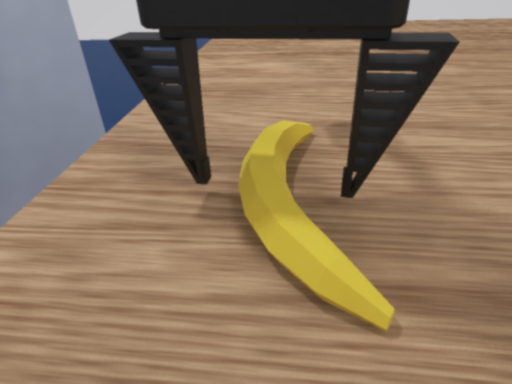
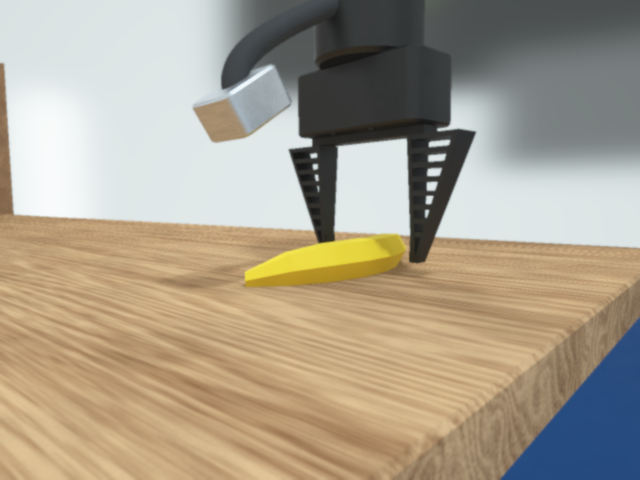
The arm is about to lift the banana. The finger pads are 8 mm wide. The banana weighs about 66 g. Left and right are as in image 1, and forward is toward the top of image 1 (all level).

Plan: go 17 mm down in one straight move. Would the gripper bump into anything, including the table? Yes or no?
Yes
